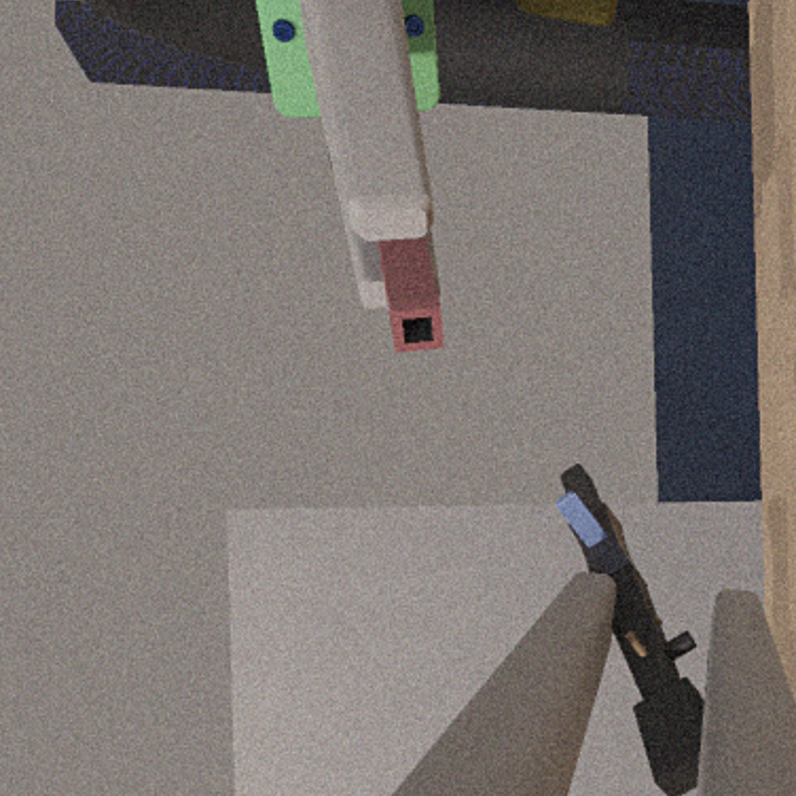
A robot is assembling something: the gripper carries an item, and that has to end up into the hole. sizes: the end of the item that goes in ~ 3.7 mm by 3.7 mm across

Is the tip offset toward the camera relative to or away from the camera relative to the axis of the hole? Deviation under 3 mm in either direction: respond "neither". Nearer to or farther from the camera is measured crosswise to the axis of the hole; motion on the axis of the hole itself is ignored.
away
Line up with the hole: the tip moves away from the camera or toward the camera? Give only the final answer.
toward
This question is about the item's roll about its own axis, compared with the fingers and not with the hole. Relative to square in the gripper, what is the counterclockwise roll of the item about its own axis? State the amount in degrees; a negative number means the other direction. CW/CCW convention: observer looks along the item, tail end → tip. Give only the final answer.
+29.8
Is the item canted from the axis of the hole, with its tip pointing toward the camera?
no
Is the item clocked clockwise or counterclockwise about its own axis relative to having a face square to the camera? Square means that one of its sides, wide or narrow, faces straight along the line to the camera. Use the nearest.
counterclockwise
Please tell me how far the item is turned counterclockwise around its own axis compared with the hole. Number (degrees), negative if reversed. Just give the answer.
+28.6
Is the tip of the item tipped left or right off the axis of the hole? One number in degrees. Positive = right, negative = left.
-3.2
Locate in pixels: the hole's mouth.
(417, 330)
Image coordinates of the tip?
(573, 471)
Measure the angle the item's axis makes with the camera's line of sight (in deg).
40.1 degrees
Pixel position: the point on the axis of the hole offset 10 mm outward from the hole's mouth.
(426, 373)
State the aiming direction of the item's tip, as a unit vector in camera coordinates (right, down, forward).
[-0.30, -0.65, 0.70]
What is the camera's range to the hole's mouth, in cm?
16.8 cm
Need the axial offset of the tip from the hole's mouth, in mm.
6.5 mm
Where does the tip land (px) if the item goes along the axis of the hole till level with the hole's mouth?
(565, 444)
